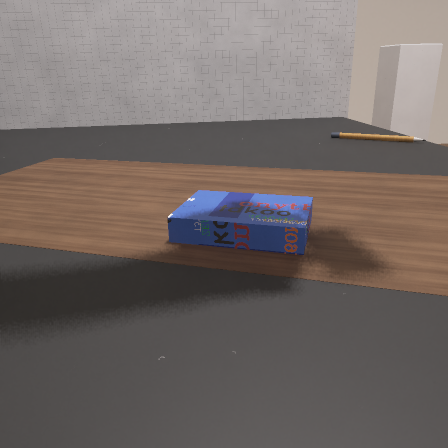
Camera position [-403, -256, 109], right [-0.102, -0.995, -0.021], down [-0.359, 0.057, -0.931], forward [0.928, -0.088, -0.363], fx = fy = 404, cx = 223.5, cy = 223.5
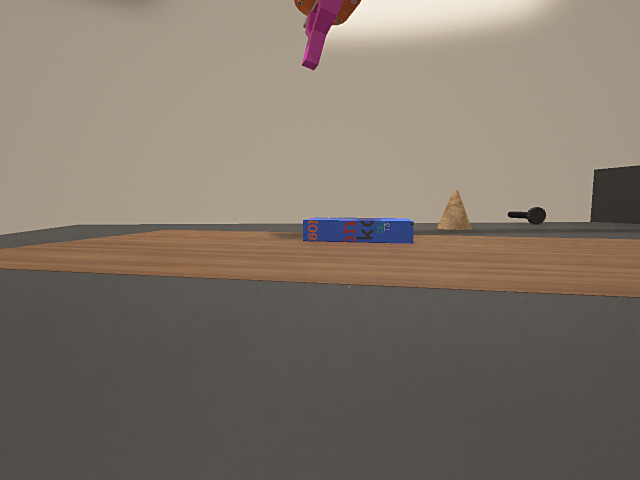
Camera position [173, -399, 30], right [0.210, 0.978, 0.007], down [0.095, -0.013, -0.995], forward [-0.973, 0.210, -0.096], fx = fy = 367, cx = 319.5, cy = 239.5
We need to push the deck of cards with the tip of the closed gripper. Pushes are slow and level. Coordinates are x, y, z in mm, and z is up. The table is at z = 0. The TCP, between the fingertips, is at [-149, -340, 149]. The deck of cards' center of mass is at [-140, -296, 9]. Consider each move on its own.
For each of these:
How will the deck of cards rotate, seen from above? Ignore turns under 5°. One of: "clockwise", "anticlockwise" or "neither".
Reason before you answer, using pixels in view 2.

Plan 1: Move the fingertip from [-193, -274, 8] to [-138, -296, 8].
Center of mass: [359, 228]
Path: [363, 225] to [359, 229]
Looking along the push, its line passes 1 mm left of the center of mass.
That leaves almost no lever to turn it.
Answer: neither

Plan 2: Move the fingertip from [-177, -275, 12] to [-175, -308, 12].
Center of mass: [359, 228]
Path: [367, 223] to [335, 224]
Looking along the push, its line passes 36 mm right of the center of mass.
Pushing on the right turns it counterclockwise.
Answer: anticlockwise

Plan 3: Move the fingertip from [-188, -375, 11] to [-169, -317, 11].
Center of mass: [359, 228]
Path: [266, 224] to [328, 224]
Looking along the push, its line passes 22 mm left of the center of mass.
Pushing on the left turns it clockwise.
Answer: clockwise

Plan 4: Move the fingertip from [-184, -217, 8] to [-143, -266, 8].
Center of mass: [359, 228]
Path: [417, 226] to [389, 229]
Looking along the push, its line passes 16 mm left of the center of mass.
Pushing on the left turns it clockwise.
Answer: clockwise

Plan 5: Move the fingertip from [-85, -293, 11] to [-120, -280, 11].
Center of mass: [359, 228]
Path: [385, 231] to [384, 228]
Looking along the push, its line passes 22 mm right of the center of mass.
Pushing on the right turns it counterclockwise.
Answer: anticlockwise

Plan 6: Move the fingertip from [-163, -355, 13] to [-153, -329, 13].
Center of mass: [359, 228]
Path: [289, 223] to [320, 224]
The line of the push goes through the center of mass.
That leaves almost no lever to turn it.
Answer: neither
